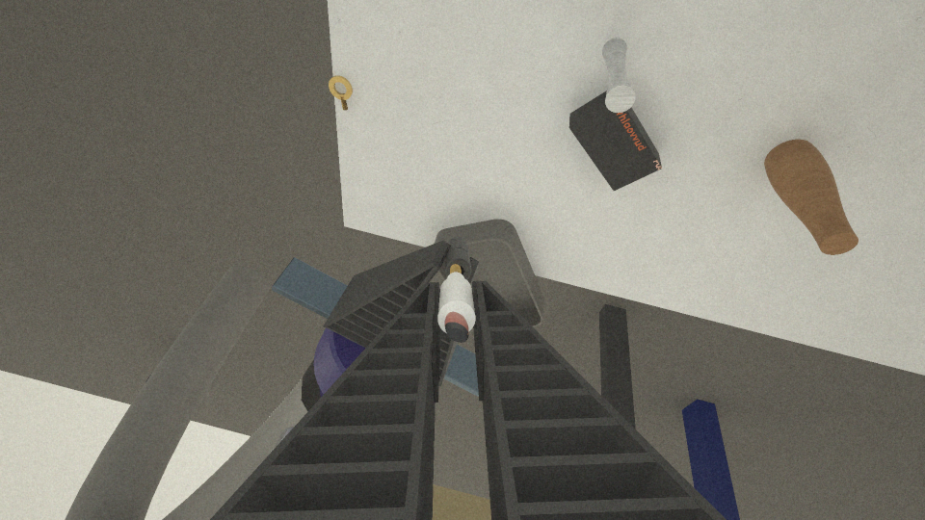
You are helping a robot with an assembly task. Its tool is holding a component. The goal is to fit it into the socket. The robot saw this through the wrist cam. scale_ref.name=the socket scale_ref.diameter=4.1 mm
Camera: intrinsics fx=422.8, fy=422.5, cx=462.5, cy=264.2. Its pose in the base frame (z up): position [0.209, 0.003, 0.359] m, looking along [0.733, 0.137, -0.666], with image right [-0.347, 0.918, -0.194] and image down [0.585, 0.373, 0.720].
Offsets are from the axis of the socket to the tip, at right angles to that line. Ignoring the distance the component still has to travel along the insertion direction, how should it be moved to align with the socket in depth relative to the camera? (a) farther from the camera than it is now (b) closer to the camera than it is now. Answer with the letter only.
a

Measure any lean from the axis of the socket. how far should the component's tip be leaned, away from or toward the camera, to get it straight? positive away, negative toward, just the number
-1.9°

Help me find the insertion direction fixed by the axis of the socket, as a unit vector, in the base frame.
[0.54, 0.00, -0.84]

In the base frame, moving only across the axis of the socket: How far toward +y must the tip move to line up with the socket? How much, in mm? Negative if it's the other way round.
1.5

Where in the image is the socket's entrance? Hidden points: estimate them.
x=458, y=271

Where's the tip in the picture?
x=455, y=269

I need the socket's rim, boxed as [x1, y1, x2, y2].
[452, 265, 464, 276]

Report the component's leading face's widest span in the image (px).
11 px

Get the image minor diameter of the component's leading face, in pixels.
10 px

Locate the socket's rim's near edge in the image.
x=458, y=265

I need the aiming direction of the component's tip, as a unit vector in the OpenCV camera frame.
[-0.02, -0.26, 0.97]

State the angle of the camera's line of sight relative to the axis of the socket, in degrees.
17.8°

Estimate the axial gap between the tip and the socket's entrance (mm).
0.8 mm

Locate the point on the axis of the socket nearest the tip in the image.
x=458, y=272

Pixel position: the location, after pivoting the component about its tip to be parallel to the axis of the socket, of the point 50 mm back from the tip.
x=457, y=330

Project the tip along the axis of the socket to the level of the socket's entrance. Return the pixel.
x=455, y=268
